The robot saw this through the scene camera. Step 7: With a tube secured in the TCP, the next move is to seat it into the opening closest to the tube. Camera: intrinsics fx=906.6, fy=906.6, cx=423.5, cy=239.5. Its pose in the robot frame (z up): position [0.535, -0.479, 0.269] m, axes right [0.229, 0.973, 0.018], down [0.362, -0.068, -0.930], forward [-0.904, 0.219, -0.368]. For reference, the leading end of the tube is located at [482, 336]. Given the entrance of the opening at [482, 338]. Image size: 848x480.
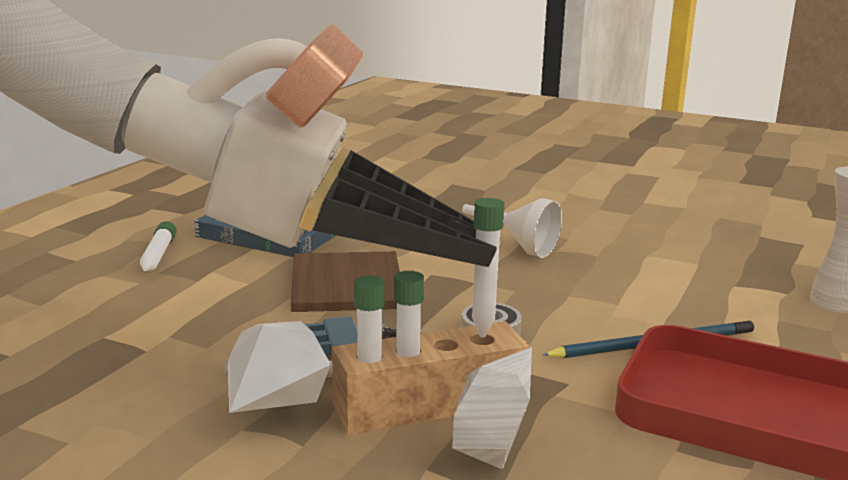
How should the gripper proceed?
It's lined up and straight, so guide it straight in.
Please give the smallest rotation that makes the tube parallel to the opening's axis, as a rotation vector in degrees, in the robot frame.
[0, 0, 0]
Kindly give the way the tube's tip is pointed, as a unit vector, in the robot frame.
[0.00, 0.00, -1.00]
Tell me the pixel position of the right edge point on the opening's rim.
[494, 339]
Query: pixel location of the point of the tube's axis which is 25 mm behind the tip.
[484, 294]
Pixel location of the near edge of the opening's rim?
[482, 344]
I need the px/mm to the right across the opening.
1.8
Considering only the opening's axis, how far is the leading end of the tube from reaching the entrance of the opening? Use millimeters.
1.7 mm
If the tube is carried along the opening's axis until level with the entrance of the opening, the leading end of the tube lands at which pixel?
[482, 338]
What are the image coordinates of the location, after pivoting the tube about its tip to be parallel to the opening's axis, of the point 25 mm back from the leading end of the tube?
[484, 294]
